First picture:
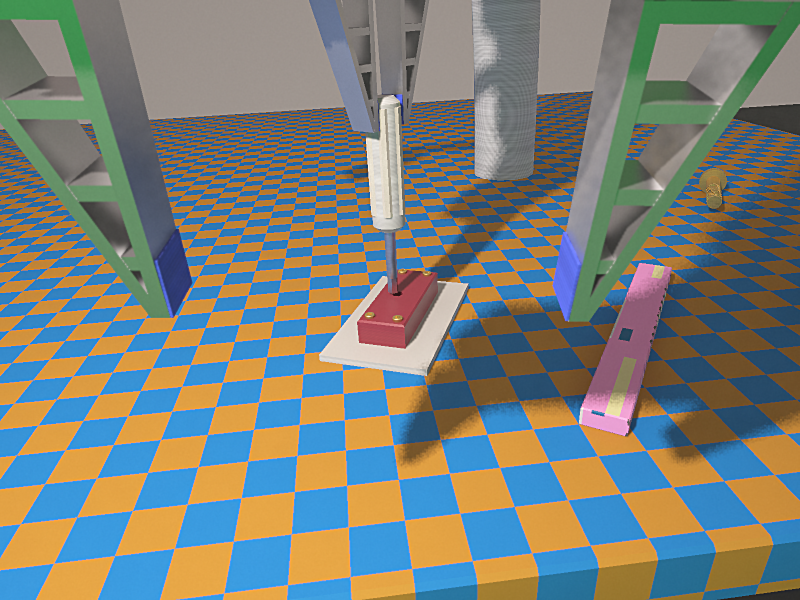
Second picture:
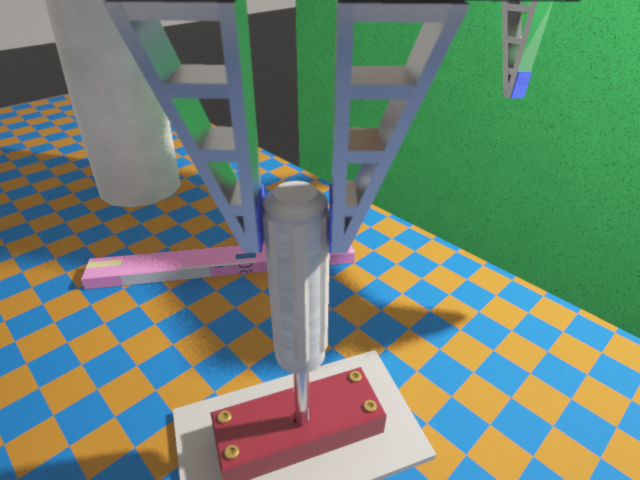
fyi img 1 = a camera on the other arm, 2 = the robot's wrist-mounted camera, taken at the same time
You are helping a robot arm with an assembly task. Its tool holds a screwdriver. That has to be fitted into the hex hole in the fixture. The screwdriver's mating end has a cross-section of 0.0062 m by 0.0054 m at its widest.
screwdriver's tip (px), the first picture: [393, 292]
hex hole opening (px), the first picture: [397, 293]
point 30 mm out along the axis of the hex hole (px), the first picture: [394, 246]
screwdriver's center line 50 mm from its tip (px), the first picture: [388, 210]
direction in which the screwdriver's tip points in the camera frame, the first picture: [0.05, 0.89, 0.46]
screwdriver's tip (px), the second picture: [302, 418]
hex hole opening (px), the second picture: [298, 416]
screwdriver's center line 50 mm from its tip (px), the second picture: [299, 338]
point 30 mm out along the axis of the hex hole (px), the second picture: [297, 372]
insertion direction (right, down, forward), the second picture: [-0.01, 0.81, 0.59]
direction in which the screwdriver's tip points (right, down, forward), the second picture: [-0.01, 0.81, 0.59]
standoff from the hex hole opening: 1.4 mm
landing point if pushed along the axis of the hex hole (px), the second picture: [302, 420]
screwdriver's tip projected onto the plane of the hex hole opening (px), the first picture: [393, 294]
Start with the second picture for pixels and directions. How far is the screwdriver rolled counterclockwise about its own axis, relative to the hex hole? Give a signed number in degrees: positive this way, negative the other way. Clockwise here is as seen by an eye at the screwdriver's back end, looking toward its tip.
-20.3
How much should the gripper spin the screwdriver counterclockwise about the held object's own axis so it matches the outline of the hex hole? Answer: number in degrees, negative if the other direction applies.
20.3
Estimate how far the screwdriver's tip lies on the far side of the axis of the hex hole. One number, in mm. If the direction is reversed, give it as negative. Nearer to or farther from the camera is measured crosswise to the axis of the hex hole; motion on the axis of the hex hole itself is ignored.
-1.9
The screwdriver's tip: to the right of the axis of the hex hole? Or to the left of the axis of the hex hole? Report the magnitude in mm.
right, 1.5 mm
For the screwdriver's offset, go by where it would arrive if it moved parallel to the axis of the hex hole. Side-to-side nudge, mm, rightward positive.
-1.5 mm
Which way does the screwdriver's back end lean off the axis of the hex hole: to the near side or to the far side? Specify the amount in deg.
0.0°
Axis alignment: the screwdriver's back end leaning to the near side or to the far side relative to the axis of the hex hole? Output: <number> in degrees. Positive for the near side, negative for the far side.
0.0
